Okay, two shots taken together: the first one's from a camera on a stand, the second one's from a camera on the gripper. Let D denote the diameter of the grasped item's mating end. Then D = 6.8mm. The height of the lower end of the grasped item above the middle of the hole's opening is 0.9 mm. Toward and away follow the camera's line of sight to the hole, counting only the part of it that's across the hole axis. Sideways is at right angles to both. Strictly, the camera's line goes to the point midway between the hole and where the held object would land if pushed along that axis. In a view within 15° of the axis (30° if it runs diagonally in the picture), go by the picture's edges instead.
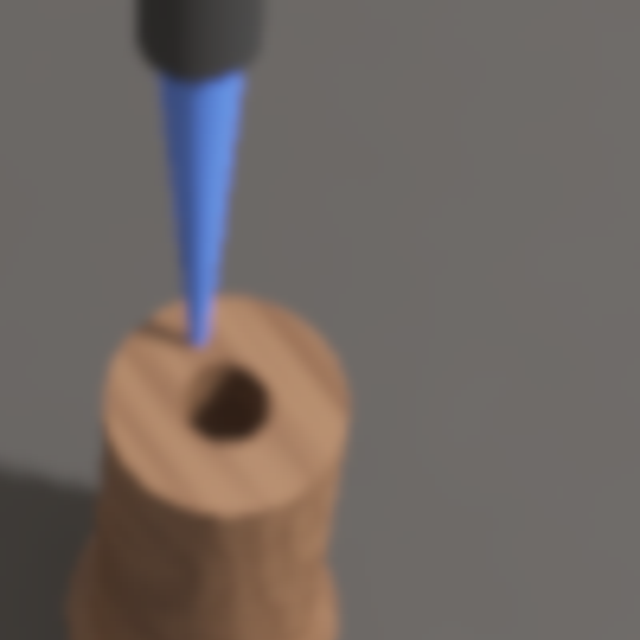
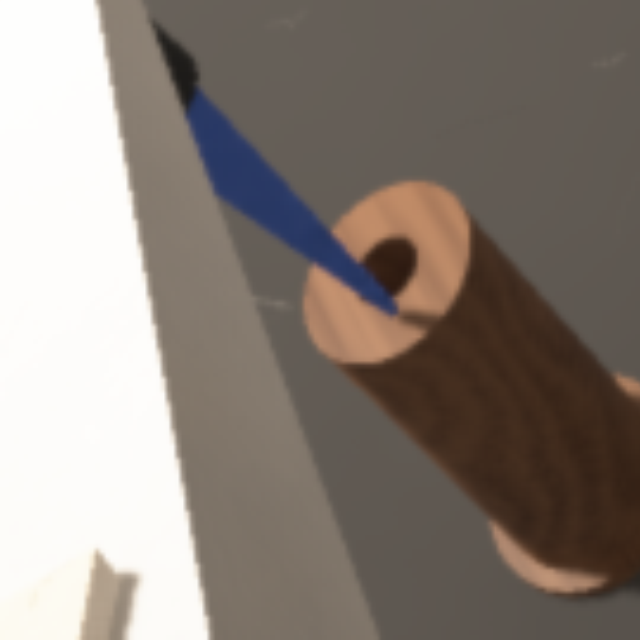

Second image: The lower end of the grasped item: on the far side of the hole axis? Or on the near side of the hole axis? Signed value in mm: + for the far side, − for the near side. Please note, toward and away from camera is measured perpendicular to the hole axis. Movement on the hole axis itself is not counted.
-5.4
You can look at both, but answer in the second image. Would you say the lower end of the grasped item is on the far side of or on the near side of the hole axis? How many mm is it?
5.4 mm to the near side
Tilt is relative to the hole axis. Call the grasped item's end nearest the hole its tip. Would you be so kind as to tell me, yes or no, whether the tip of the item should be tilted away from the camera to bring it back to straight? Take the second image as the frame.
No
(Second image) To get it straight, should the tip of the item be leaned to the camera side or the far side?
Lean it 6° to the camera side.
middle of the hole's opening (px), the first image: (226, 403)
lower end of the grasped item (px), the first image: (197, 339)
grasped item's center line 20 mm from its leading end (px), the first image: (198, 198)
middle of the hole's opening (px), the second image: (385, 269)
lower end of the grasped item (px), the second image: (393, 310)
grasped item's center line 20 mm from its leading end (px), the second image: (284, 214)
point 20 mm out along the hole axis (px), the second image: (276, 153)
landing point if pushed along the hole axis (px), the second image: (397, 315)
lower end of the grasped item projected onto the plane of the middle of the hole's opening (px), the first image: (197, 344)
